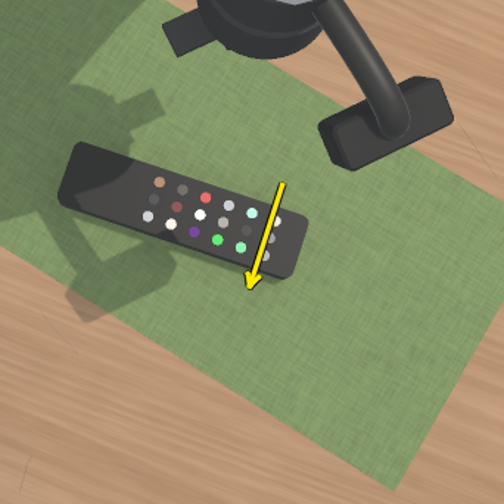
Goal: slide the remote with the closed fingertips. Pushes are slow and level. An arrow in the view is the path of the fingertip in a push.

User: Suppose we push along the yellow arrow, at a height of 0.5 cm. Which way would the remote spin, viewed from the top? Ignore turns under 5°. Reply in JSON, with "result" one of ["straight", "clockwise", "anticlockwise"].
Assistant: {"result": "clockwise"}

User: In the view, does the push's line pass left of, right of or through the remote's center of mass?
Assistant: Right of it

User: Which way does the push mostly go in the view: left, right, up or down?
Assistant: down
